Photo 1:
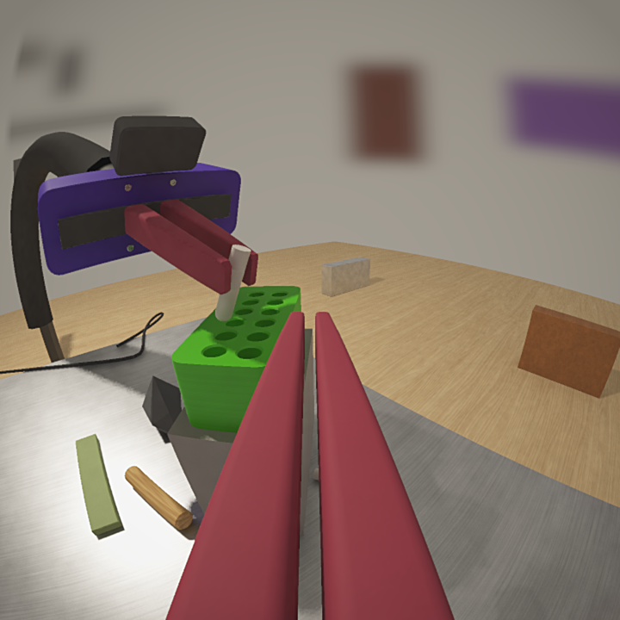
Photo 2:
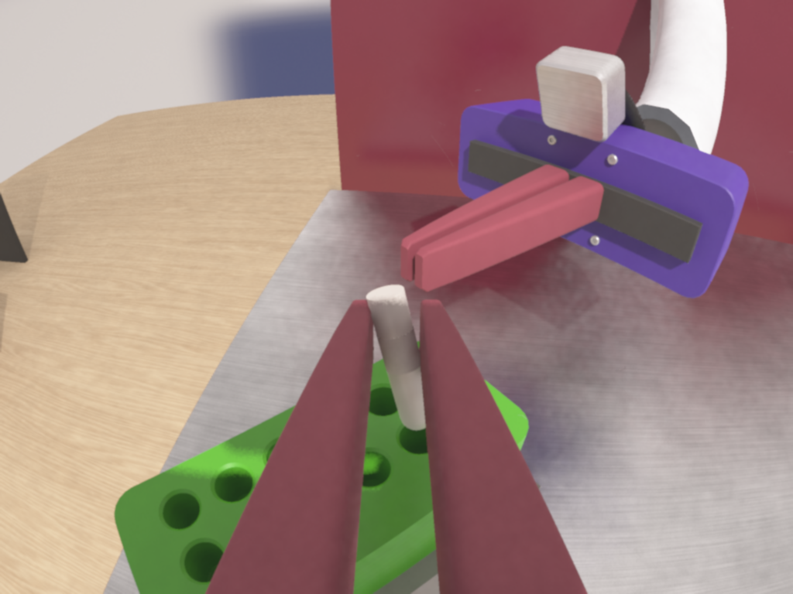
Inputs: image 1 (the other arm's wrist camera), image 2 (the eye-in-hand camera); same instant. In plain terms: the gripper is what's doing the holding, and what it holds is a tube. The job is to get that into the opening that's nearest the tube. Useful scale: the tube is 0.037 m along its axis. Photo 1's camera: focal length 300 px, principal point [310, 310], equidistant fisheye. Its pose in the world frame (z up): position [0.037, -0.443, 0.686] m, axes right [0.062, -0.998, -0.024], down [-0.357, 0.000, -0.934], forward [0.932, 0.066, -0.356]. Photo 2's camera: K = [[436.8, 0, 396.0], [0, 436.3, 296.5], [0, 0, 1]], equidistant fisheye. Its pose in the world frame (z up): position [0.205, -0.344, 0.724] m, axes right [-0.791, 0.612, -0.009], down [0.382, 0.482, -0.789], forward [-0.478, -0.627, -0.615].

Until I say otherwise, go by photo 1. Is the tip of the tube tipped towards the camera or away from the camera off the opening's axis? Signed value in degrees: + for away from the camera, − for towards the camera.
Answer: 8.7
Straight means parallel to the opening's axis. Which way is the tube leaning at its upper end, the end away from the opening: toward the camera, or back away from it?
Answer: Toward the camera
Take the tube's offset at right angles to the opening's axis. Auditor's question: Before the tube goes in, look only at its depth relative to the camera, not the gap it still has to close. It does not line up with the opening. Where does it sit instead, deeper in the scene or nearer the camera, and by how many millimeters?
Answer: Deeper in the scene, 1.7 mm
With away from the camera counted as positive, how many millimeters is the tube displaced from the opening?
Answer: 1.7 mm
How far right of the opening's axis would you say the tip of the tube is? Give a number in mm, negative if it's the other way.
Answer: -0.9
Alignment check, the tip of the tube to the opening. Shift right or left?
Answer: Right
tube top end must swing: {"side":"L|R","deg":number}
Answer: {"side":"L","deg":19.7}
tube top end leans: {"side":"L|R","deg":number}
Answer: {"side":"R","deg":19.7}
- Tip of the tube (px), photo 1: [221, 320]
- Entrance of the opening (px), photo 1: [225, 334]
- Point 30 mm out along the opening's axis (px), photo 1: [218, 274]
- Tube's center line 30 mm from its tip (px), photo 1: [237, 261]
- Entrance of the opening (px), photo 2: [418, 435]
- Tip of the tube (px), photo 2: [419, 426]
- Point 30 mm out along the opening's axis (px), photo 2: [422, 358]
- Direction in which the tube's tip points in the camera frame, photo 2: [0.23, 0.91, 0.34]
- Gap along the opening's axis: 7.2 mm
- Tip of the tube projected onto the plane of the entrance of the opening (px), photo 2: [418, 441]
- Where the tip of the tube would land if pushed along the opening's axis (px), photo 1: [223, 333]
